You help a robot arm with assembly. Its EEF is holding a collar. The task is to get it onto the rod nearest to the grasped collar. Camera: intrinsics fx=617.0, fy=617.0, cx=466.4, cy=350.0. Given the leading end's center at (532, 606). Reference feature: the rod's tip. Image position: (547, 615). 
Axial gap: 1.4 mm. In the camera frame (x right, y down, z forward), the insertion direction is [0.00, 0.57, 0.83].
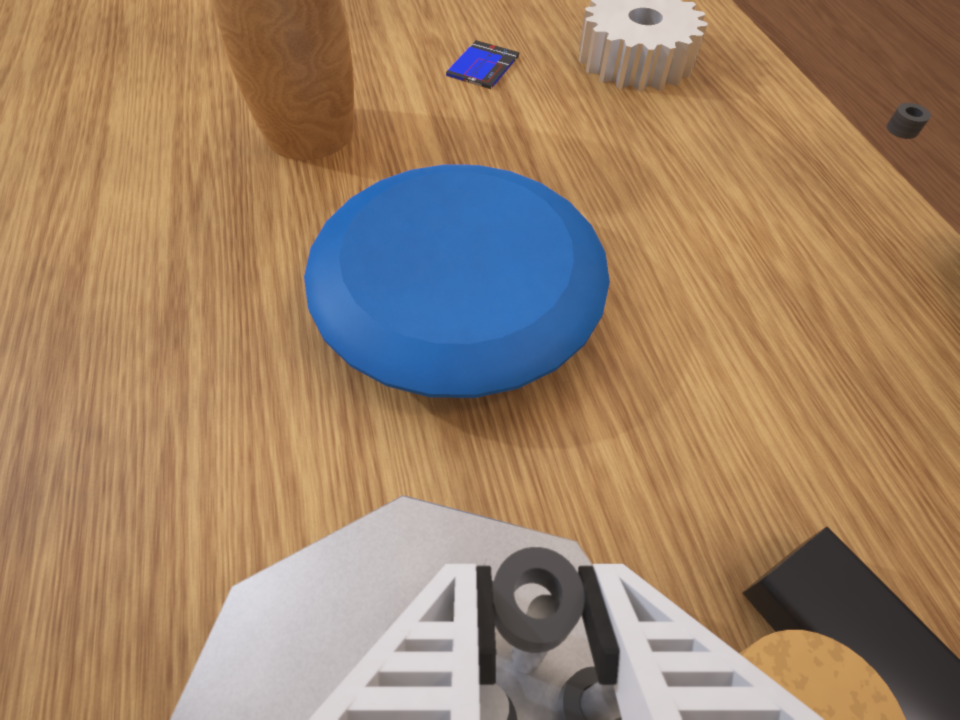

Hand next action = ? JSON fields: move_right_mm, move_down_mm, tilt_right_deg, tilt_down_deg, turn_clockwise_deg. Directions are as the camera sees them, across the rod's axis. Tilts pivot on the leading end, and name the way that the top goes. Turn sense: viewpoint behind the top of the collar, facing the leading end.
{"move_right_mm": 2.3, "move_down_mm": 1.0, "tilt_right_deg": 0, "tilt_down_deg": 0, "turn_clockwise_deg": 0}
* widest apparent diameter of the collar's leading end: 91 px
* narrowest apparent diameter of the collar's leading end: 83 px
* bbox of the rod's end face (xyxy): [527, 594, 567, 637]
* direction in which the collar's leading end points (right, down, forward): [0.00, 0.57, 0.83]
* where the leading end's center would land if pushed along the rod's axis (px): (532, 608)
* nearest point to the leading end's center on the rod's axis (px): (548, 613)
